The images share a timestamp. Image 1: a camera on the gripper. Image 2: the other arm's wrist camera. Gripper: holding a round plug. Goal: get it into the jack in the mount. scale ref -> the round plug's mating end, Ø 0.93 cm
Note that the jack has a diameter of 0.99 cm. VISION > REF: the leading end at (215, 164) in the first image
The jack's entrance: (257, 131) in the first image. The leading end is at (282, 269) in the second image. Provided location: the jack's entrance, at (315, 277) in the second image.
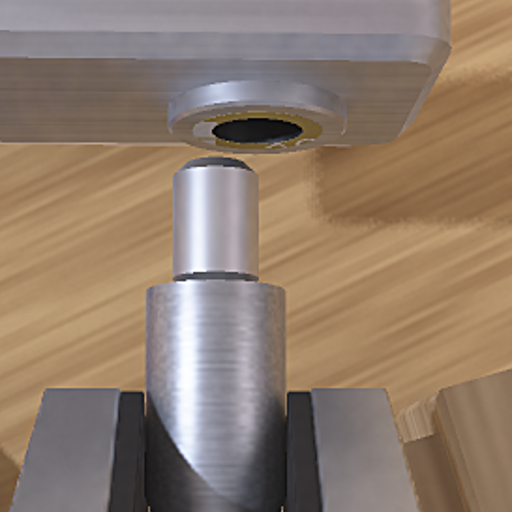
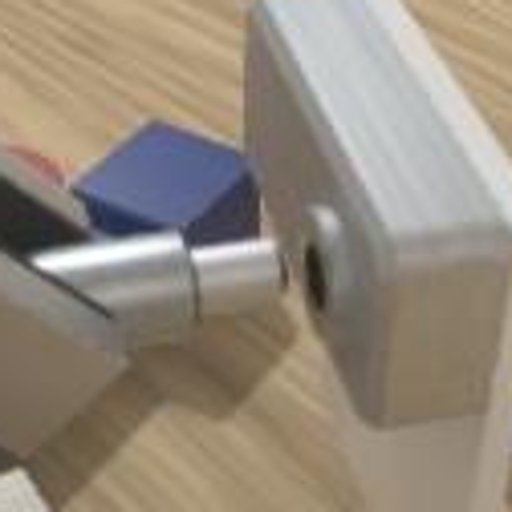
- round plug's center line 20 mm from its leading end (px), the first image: (215, 347)
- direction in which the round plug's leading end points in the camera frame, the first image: [0.00, -0.99, 0.13]
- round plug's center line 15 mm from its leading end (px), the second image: (176, 285)
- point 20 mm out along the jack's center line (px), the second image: (170, 299)
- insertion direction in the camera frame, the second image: [0.96, -0.16, 0.24]
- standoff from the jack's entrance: 3.3 mm
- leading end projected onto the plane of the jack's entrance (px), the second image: (305, 266)
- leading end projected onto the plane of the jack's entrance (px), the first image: (215, 134)

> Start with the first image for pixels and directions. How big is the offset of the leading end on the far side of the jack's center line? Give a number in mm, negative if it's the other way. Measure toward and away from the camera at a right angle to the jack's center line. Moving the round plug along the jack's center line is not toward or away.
1.4

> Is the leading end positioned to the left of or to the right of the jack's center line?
left

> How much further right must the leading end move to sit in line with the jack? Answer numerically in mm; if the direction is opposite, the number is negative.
4.5
